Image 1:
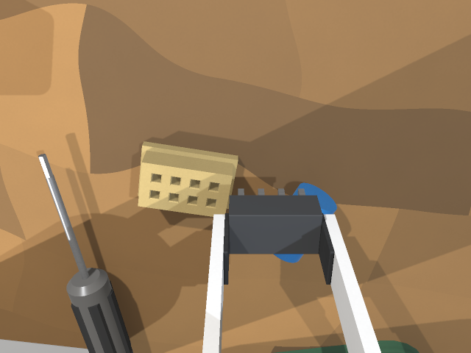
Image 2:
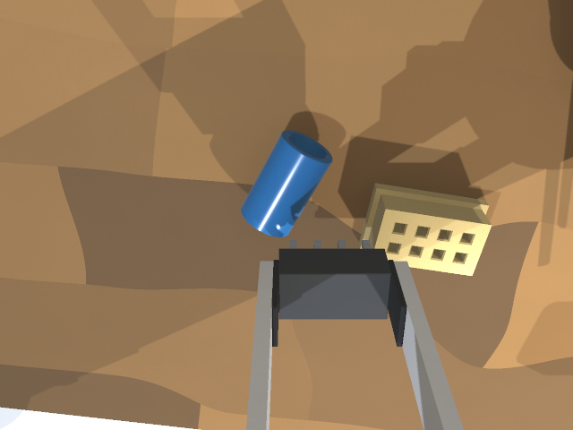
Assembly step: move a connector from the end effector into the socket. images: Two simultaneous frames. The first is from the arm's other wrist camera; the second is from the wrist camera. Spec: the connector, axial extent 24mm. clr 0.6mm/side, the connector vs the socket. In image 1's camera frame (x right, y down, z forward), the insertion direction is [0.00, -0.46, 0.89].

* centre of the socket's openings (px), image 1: (184, 191)
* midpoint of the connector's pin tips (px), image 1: (270, 199)
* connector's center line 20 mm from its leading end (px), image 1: (274, 228)
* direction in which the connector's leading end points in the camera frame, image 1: [0.00, -0.46, 0.89]
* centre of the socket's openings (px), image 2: (430, 243)
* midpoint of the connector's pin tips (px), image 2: (328, 253)
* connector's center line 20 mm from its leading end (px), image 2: (332, 288)
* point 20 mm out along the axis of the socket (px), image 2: (444, 276)
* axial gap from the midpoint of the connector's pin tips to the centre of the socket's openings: 6.5 mm
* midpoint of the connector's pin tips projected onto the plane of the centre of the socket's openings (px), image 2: (327, 243)
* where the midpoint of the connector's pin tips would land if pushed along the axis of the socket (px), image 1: (269, 191)

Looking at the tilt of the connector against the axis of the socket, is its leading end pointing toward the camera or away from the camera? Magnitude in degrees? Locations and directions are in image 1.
0 degrees

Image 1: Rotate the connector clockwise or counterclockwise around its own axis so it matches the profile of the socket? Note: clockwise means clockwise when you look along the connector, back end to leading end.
clockwise

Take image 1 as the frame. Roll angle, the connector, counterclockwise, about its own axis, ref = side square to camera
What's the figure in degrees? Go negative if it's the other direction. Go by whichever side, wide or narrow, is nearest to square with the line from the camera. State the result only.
-8

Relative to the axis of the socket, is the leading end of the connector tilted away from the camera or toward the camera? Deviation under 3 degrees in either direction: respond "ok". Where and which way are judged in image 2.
ok
